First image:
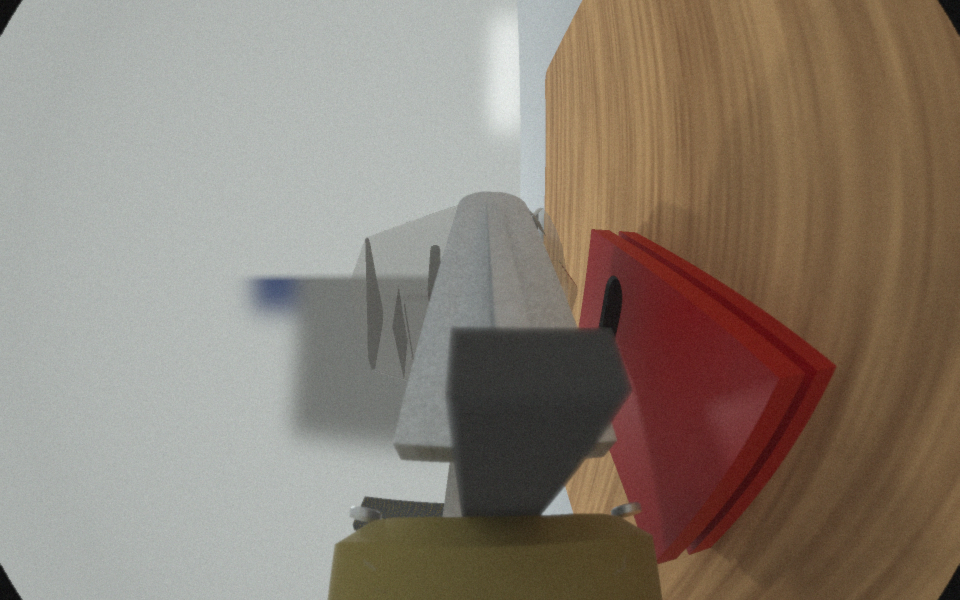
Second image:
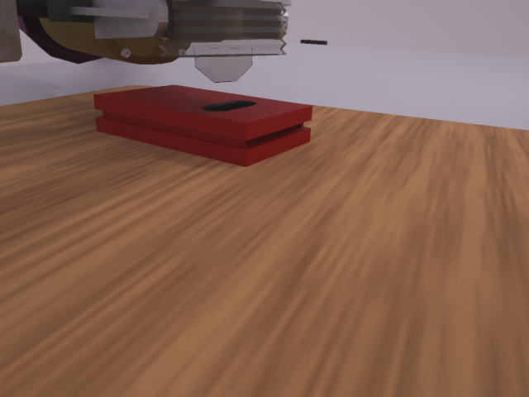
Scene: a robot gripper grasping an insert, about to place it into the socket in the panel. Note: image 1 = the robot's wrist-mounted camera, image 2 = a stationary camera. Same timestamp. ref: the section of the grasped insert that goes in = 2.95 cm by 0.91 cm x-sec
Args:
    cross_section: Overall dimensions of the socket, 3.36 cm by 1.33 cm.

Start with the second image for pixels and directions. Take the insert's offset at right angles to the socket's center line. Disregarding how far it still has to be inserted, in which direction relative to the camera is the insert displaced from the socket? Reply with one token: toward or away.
toward
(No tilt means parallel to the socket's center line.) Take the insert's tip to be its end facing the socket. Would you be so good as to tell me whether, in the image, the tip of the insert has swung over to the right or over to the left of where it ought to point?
It has swung 3° over to the right.
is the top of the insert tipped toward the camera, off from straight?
no
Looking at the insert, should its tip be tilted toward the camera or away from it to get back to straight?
away
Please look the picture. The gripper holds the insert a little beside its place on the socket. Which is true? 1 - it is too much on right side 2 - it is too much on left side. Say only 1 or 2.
2
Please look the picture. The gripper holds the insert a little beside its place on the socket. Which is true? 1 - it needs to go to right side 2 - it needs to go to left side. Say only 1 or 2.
1
